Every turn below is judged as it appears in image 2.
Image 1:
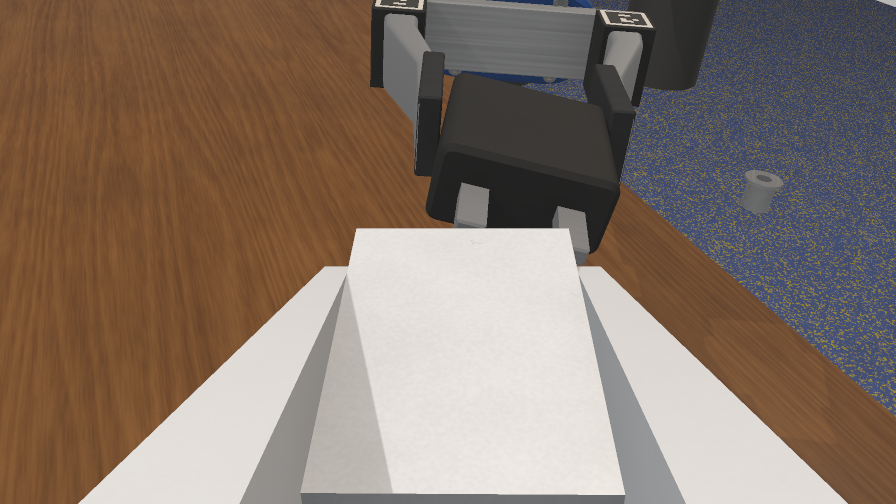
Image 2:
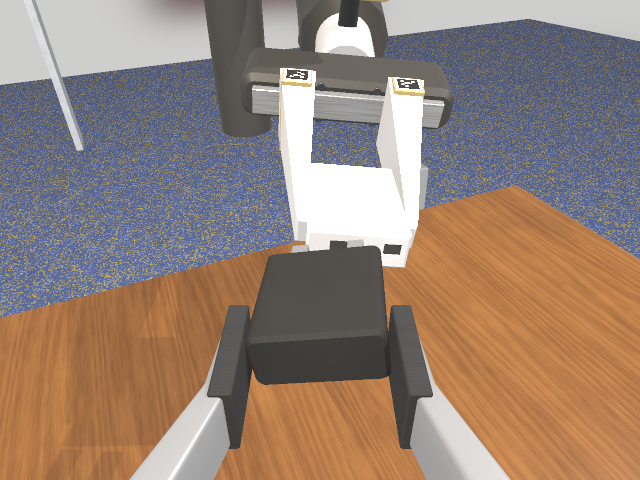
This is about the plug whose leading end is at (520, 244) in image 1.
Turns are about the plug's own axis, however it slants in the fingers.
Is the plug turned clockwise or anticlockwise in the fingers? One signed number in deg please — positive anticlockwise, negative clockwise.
+9
